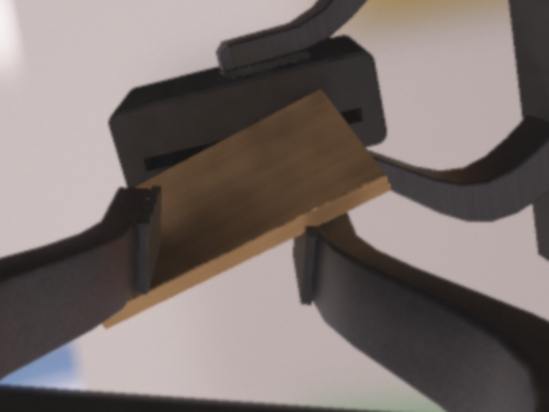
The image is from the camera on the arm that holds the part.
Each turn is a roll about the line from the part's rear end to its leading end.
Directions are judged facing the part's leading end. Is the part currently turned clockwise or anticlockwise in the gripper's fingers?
Clockwise
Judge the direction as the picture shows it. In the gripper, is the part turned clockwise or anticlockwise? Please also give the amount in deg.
31° anticlockwise
